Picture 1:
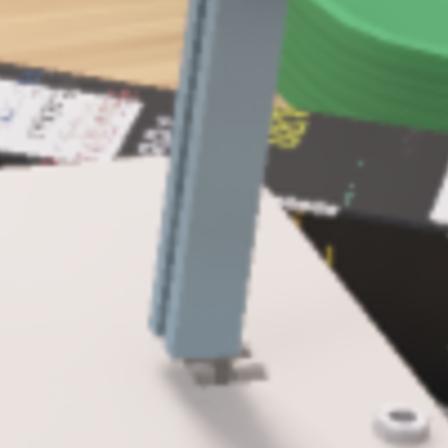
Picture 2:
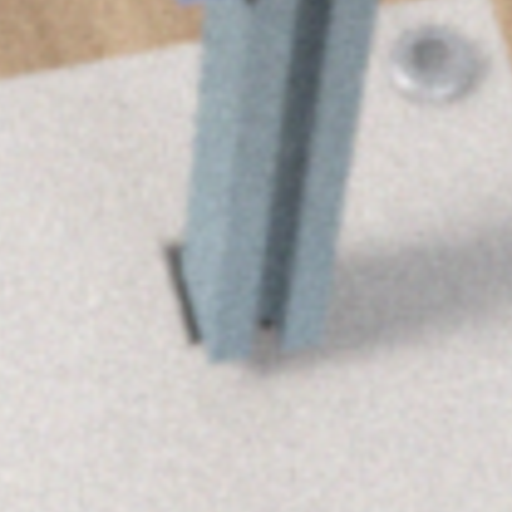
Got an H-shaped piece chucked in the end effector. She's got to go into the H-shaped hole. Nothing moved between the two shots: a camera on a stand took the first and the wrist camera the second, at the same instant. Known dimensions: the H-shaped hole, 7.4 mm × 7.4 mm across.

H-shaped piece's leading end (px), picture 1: (193, 341)
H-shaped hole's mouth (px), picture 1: (223, 363)
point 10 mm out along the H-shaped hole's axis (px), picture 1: (231, 275)
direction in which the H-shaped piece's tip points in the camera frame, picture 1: [-0.12, 0.88, 0.45]
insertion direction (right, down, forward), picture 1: [-0.08, 0.88, 0.47]
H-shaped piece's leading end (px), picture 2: (250, 306)
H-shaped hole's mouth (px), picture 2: (234, 281)
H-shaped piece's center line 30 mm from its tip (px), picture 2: (285, 33)
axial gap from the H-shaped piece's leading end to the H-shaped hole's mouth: 2.9 mm
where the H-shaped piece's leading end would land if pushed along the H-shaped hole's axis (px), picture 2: (247, 327)
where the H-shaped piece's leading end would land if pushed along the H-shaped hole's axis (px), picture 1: (191, 366)

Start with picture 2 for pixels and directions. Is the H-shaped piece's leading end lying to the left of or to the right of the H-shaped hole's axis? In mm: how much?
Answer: right, 1.3 mm

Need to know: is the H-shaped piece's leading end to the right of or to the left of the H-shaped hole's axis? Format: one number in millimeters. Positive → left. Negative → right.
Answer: -1.3

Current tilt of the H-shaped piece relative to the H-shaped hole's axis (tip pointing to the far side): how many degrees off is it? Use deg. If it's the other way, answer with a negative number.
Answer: -2

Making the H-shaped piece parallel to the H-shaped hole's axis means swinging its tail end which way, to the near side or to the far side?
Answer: near side

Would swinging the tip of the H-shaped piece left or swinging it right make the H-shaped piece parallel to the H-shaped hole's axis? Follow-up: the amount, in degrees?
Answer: left, 1°

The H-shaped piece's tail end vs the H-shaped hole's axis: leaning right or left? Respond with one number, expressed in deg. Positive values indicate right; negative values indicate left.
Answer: -1

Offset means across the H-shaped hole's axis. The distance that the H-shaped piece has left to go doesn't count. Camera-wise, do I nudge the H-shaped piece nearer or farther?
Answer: farther

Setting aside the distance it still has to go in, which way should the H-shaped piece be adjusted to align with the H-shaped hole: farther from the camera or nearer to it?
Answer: Farther
